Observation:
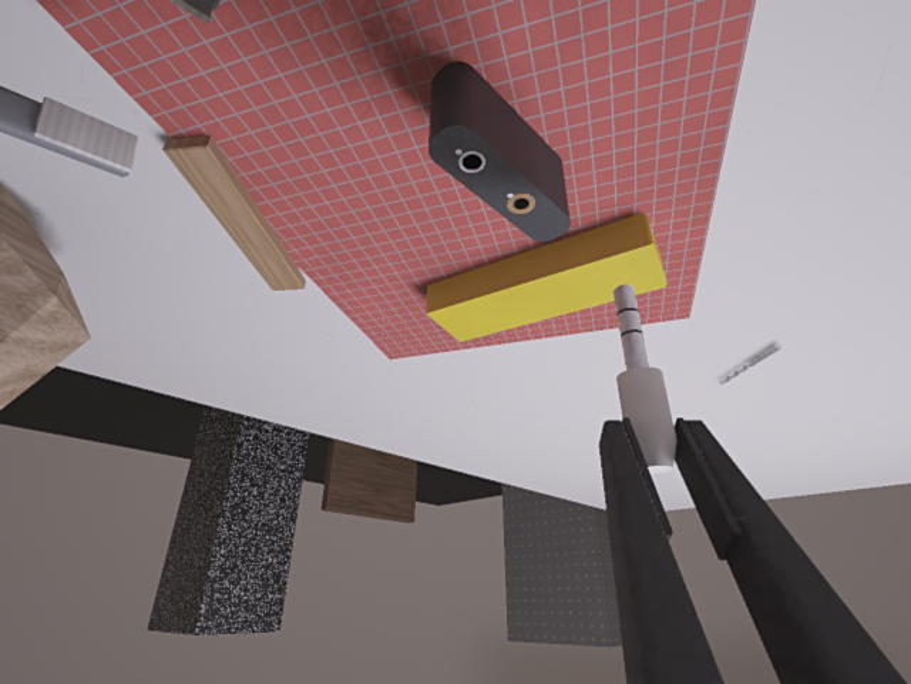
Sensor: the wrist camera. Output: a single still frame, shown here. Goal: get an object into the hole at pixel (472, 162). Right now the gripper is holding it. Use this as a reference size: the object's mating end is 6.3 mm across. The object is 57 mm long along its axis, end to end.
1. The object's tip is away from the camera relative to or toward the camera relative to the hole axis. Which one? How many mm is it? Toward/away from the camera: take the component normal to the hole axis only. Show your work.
Tip at (623, 288), hole at (472, 162)
Gap along the axis ≈ 40.7 mm
Pushed straight in, it lands at (605, 192)
Its miss has a component of 51.4 px away from the camera
Scale that way ≈ 2.22 px/mm
Offset = 51.4 / 2.22 = 23.2 mm
Final answer: away, 23.2 mm
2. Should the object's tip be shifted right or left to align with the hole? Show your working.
Tip at (623, 288), hole at (472, 162)
Gap along the axis ≈ 40.7 mm
Pushed straight in, it lands at (605, 192)
Its miss has a component of 129.7 px right
Scale that way ≈ 3.0 px/mm
Offset = 129.7 / 3.0 = 43.2 mm
Final answer: left
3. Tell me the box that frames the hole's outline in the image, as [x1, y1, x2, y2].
[461, 153, 482, 170]
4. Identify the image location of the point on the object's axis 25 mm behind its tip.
(636, 360)
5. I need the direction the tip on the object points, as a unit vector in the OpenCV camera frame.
[0.00, -0.89, 0.47]
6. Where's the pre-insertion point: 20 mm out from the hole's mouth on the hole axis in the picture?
(472, 208)
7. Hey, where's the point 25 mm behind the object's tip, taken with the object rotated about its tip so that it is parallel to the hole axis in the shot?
(636, 360)
